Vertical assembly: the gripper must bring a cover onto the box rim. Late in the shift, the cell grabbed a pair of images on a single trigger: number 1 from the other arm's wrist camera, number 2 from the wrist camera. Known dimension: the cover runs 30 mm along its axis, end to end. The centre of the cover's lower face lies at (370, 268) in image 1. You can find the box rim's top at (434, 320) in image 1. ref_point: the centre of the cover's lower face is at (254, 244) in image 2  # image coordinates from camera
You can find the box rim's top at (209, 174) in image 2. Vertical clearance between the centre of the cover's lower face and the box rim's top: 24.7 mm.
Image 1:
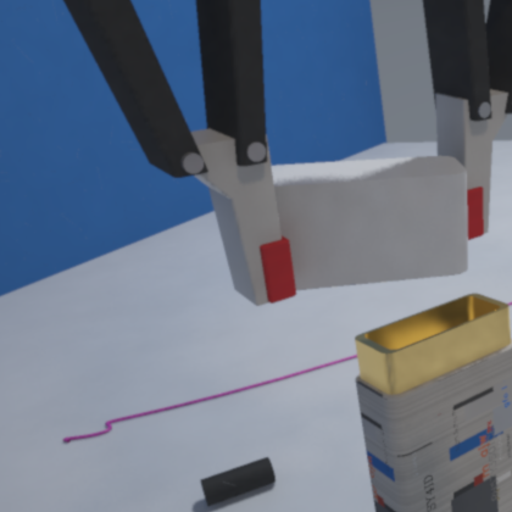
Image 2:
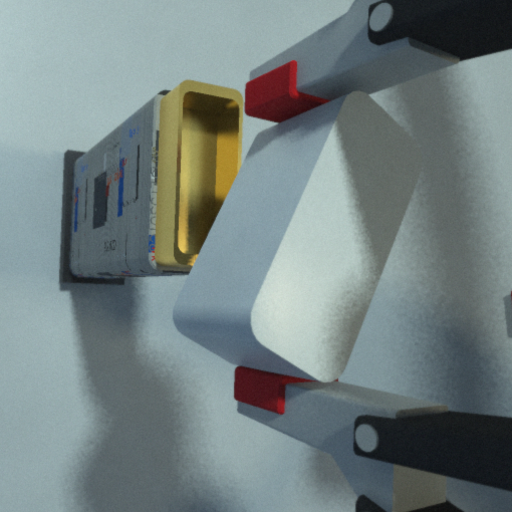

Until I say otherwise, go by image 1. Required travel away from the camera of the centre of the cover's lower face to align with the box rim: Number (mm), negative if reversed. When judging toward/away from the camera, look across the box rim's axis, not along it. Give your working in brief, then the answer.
Image 1: leading end at (370, 268), box rim at (434, 320)
Image 2: leading end at (254, 244), box rim at (209, 174)
Let g be the gap along the axis, d the offset away from image 1's camera, and s the offset to the right in image 1
s ≈ -18.1 mm
In image 1 it looks 17.9 mm out along the axis: 0.92 g + 0.38 d + 0.02 s = 17.9
In image 2 it looks 19.9 mm across the axis (down is positive): -0.85 d - 0.53 s = 19.9
Solving: g = 24.9 mm, d = -12.1 mm
Answer: 12.1

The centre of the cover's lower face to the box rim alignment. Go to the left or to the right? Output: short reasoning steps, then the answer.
Leading end at (370, 268), box rim at (434, 320)
Gap along the axis ≈ 24.7 mm
Pushed straight on, it lands at (380, 341)
Its miss has a component of 55.9 px to the left
Scale that way ≈ 3.09 px/mm
Offset = 55.9 / 3.09 = 18.1 mm
Answer: right

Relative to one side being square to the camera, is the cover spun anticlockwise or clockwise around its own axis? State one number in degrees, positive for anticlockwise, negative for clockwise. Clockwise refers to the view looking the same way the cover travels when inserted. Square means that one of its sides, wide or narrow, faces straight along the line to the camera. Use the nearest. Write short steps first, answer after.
Across its leading end, its midline runs from (273, 277) to (462, 259)
Square to the camera, that would run from (273, 274) to (463, 261)
So it's rolled about 4° anticlockwise
Answer: 4

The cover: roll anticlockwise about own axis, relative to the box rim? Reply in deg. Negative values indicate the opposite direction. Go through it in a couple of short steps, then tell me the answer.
Across its leading end, its midline runs from (273, 277) to (462, 259)
Matched to the box rim, that would run from (283, 292) to (444, 247)
So it's rolled about 27° clockwise
Answer: -27

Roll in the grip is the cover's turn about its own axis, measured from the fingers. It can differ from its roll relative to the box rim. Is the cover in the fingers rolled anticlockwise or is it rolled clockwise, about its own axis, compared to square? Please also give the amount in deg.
clockwise, 27°

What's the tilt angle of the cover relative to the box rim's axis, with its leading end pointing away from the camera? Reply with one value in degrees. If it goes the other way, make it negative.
3

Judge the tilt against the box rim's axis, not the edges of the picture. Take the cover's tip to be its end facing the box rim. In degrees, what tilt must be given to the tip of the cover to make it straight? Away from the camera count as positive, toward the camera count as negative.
-3°

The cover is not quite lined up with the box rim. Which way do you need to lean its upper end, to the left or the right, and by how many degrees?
To the left, 3°

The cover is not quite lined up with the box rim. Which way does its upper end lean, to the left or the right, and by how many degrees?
To the right, 3°
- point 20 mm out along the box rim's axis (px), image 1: (428, 264)
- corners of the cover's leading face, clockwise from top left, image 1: (274, 262), (454, 246), (472, 273), (272, 293)
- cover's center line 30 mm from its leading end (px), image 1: (363, 170)
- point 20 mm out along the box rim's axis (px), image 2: (245, 160)
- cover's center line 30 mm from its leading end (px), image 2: (344, 232)
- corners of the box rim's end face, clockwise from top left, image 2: (179, 77), (243, 90), (237, 268), (173, 264)
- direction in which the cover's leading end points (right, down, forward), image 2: [-0.47, 0.02, 0.88]
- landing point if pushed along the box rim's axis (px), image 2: (208, 250)
